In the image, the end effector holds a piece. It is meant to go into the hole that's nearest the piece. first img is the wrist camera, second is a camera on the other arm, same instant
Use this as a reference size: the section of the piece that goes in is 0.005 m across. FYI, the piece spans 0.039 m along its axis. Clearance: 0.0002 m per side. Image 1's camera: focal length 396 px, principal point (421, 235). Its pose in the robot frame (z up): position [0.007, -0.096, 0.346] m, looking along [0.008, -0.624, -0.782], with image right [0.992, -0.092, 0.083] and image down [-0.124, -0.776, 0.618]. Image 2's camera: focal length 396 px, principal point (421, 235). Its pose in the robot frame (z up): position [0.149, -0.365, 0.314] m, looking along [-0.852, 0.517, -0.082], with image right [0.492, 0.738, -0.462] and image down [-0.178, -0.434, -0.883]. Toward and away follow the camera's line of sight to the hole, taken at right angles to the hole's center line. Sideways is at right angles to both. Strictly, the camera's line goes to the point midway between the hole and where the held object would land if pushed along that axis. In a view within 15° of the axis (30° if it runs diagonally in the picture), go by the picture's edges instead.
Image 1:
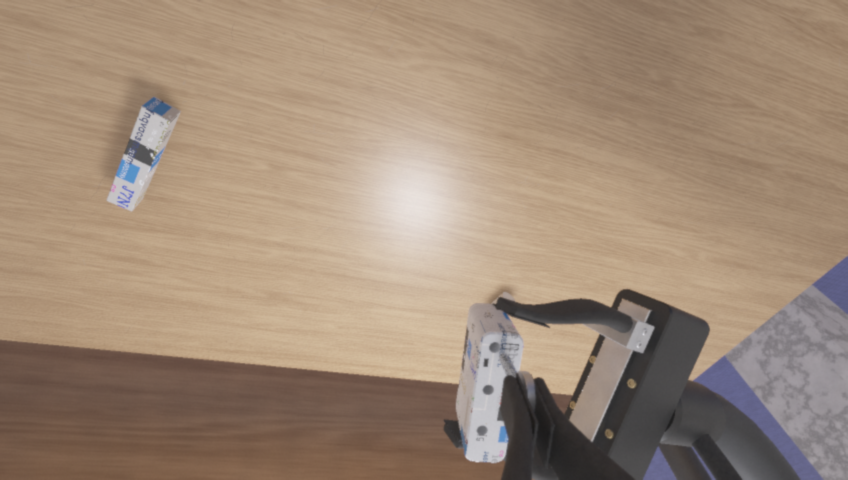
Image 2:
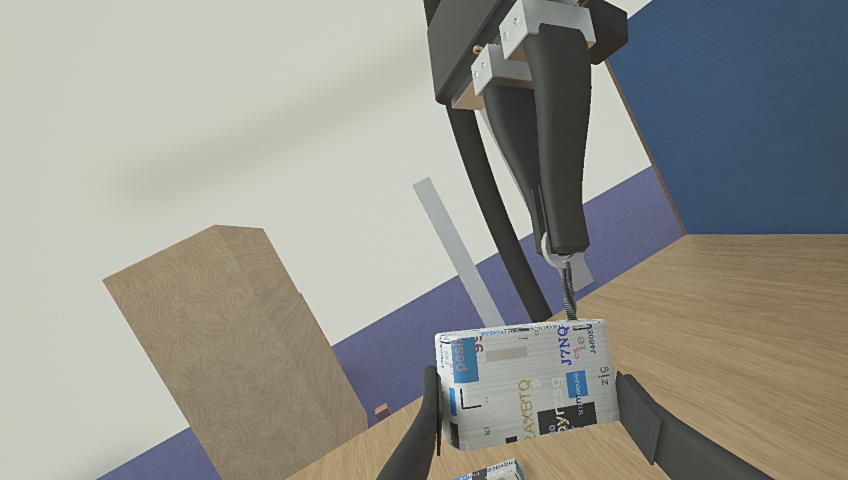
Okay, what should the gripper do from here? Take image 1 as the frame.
Move the piece 1.8 mm left and 6.4 mm towards the camera. Then push it straight in.
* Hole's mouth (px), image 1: (494, 347)
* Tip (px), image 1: (504, 357)
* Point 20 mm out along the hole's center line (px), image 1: (505, 371)
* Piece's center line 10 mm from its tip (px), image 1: (509, 369)
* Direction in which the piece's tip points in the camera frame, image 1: [-0.03, -0.18, 0.98]
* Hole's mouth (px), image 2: (574, 320)
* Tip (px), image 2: (572, 321)
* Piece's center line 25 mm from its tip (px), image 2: (564, 258)
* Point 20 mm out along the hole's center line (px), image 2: (567, 271)
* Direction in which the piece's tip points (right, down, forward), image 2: [0.06, 0.98, -0.17]
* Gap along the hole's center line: 0.2 mm
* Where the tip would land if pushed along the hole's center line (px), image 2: (572, 321)
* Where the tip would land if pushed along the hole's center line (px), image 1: (503, 357)
